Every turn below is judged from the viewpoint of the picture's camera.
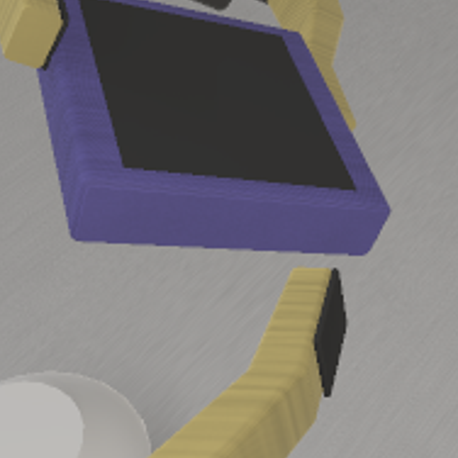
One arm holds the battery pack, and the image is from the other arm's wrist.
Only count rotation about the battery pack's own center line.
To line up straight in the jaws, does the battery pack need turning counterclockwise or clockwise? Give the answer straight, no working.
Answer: clockwise
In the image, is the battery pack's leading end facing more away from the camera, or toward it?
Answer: toward
